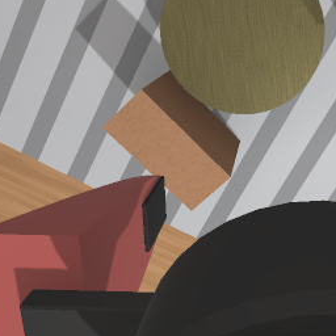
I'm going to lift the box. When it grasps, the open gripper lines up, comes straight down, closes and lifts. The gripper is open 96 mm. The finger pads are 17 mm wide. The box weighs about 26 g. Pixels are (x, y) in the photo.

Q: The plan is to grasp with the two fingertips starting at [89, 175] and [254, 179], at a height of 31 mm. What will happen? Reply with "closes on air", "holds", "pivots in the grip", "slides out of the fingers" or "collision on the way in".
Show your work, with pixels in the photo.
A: Way in: clear.
The fingers overlap it by 27 mm from their tips.
Width at the pads: 33 mm
Once gripped, the pads press on it about 15° from head-on.
Weight: about 26 g
Center of mass: [180, 134], 27 mm horizontally from the middle of where it's gripped
The pads can hold that.
Answer: holds
